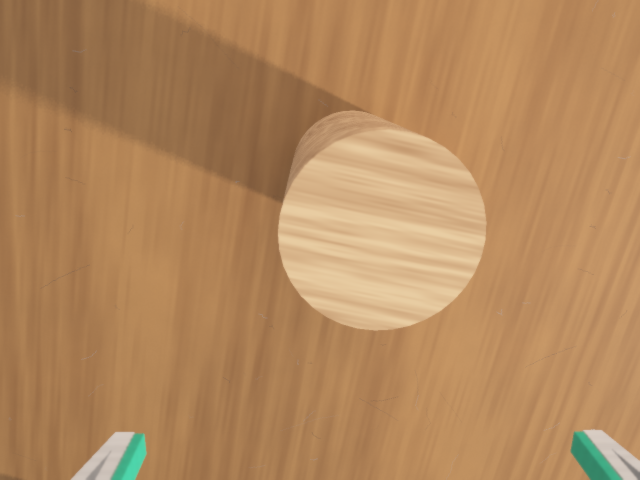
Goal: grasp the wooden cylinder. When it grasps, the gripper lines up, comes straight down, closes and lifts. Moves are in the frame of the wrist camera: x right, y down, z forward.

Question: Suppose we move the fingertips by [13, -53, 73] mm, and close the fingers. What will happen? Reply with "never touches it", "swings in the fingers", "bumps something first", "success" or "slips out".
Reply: success

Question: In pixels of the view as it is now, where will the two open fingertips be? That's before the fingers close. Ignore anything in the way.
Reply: [259, 199] and [503, 200]
